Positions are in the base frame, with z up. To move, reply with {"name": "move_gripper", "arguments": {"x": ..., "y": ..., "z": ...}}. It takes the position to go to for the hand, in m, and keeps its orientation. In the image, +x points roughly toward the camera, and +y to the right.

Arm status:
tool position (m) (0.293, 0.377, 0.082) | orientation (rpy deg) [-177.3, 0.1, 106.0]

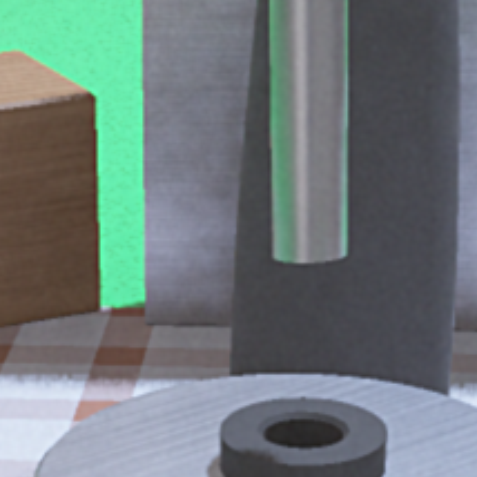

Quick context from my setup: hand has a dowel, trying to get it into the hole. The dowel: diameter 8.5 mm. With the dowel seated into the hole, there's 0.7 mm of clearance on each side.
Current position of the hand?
(0.293, 0.377, 0.082)

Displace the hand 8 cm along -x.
{"name": "move_gripper", "arguments": {"x": 0.213, "y": 0.377, "z": 0.082}}

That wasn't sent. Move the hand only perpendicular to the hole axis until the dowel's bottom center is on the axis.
{"name": "move_gripper", "arguments": {"x": 0.293, "y": 0.377, "z": 0.082}}
